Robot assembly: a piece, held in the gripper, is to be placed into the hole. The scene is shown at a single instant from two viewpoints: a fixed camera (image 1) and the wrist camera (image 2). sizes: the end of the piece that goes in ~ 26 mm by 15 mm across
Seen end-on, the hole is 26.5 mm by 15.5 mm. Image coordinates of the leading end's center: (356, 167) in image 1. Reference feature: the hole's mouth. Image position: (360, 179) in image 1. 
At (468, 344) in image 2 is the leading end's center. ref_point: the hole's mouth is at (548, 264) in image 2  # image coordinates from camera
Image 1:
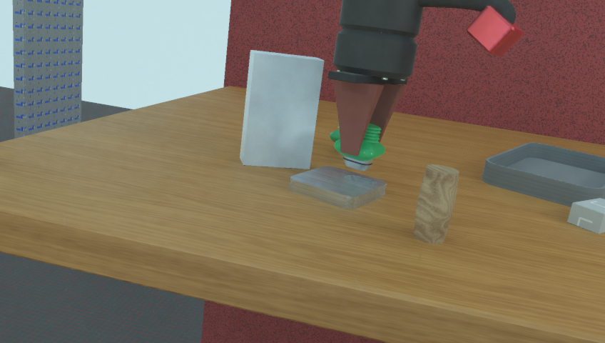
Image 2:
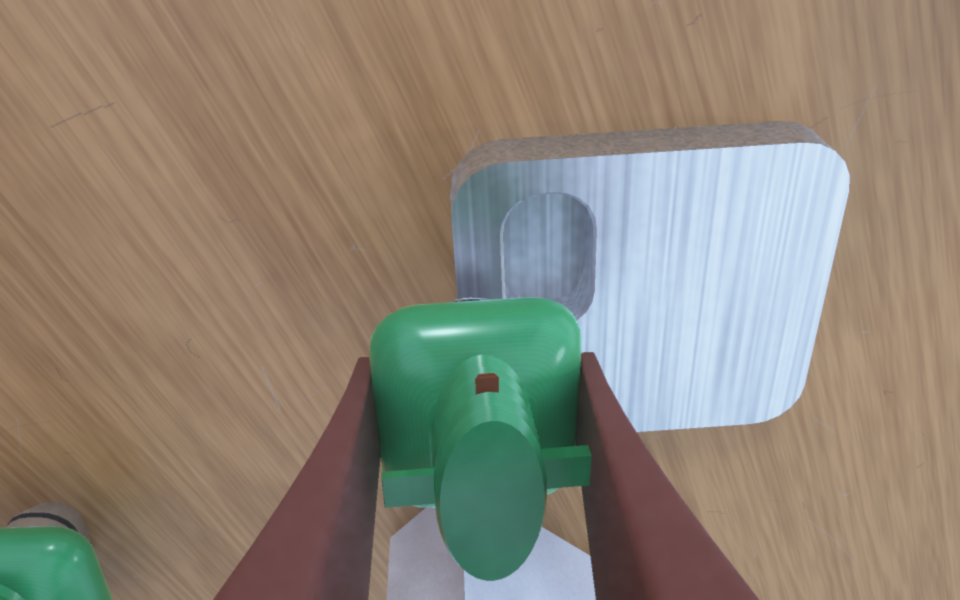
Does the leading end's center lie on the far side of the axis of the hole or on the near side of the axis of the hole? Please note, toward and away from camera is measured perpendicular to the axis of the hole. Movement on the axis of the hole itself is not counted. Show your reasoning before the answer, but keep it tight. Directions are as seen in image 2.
Image 2: leading end at (468, 344), hole at (548, 264)
Image 1: leading end at (356, 167), hole at (360, 179)
Let g be the gap along the axis, d the offset away from image 2's camera, and s the offset to the right in image 2
s ≈ -16.0 mm
In image 2 it looks 10.5 mm out along the axis: 0.52 g + 0.85 d + 0.09 s = 10.5
In image 1 it looks 10.2 mm out along the axis: 0.96 g + 0.09 d - 0.25 s = 10.2
Solving: g = 5.5 mm, d = 10.7 mm
Final answer: Far side

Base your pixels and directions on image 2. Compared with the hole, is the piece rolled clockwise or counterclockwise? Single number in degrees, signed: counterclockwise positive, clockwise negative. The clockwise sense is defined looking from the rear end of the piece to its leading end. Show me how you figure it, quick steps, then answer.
Across its leading end, its midline runs from (436, 347) to (499, 342)
Matched to the hole, that would run from (436, 347) to (499, 341)
So it's rolled about 2° clockwise
Final answer: -2

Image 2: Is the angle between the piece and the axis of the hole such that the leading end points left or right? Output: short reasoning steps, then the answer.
Leading end at (468, 344)
30 mm back along its center line: (485, 462)
If it were straight, that would be at (475, 467)
The difference has a component of 11.0 px right
At about 6.87 px/mm, that's 11.0 / 6.87 = 1.6 mm
Its rear end leans asin(1.6 / 30) = 3° that way, so its leading end points left
Final answer: Left

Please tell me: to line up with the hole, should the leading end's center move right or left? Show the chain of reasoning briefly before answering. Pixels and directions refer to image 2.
Leading end at (468, 344), hole at (548, 264)
Gap along the axis ≈ 5.5 mm
Pushed straight in, it lands at (467, 327)
Its miss has a component of 89.5 px left
Scale that way ≈ 5.59 px/mm
Offset = 89.5 / 5.59 = 16.0 mm
Final answer: Right

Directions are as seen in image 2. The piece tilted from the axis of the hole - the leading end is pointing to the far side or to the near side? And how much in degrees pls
Far side, 1°

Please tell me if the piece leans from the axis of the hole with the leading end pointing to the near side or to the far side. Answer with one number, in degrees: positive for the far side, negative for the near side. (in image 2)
1
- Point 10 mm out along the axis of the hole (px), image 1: (362, 168)
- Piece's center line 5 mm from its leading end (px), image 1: (357, 161)
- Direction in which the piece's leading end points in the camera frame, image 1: [-0.12, 0.94, 0.32]
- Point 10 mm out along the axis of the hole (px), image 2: (555, 295)
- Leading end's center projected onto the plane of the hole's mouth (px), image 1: (355, 173)

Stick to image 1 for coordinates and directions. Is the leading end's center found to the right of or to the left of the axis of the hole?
Left
